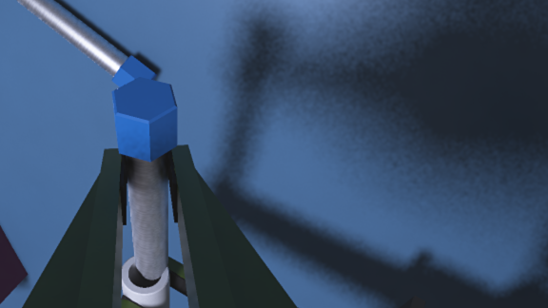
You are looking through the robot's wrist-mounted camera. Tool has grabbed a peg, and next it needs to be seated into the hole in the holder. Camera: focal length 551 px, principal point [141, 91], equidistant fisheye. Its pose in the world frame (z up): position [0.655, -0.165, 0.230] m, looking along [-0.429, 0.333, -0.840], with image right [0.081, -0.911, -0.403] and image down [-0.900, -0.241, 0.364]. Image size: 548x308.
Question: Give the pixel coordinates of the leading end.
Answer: [152, 270]
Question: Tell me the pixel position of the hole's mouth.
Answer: [144, 273]
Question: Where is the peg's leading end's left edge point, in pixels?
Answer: [141, 271]
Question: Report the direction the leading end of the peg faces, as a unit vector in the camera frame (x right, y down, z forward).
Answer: [0.04, 0.75, 0.66]
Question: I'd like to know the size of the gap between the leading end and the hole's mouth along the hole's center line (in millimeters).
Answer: 1.8 mm
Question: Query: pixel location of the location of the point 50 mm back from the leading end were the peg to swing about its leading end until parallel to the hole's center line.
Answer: [146, 173]
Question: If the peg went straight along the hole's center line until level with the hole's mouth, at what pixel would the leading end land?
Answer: [152, 273]
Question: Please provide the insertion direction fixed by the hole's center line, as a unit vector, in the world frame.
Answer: [-0.95, 0.00, -0.30]
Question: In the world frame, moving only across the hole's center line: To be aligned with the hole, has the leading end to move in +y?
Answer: Yes
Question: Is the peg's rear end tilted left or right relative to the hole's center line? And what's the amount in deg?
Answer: 0°
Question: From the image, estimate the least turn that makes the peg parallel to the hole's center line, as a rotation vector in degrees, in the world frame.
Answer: [0, 0, 0]
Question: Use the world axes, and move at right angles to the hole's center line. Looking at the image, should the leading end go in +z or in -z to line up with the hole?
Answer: +z
